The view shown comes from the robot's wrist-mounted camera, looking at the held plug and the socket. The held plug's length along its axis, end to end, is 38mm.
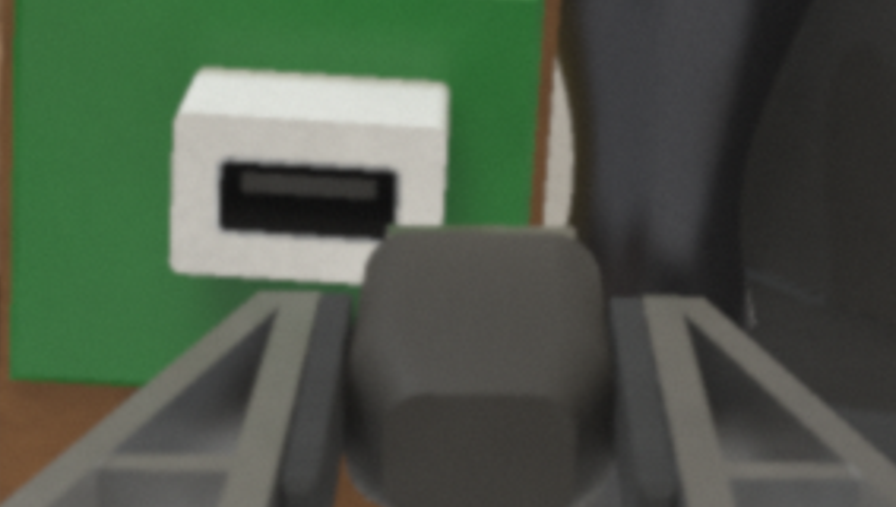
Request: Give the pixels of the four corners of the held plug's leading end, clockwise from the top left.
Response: (388, 223), (576, 225), (574, 293), (388, 290)
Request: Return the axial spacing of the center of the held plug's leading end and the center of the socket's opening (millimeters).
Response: 20.6 mm
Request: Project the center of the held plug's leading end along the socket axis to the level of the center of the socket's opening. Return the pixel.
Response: (481, 176)
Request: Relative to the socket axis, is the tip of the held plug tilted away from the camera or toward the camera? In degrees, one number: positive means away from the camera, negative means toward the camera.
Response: 1
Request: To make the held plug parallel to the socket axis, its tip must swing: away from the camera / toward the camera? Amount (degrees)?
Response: toward, 1°
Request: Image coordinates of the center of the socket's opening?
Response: (307, 200)
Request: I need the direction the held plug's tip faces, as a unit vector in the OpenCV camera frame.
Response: [-0.01, -0.26, 0.96]
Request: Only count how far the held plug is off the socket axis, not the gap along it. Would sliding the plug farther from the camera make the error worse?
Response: No
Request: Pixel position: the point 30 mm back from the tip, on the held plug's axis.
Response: (479, 407)
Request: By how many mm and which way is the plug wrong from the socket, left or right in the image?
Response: 12.2 mm right
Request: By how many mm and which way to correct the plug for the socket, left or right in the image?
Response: 12.2 mm left
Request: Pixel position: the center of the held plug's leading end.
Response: (481, 258)
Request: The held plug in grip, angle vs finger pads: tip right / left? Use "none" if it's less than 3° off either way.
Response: none
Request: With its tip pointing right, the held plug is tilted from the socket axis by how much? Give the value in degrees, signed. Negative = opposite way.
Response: 0
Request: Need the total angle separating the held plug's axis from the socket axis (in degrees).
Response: 1°
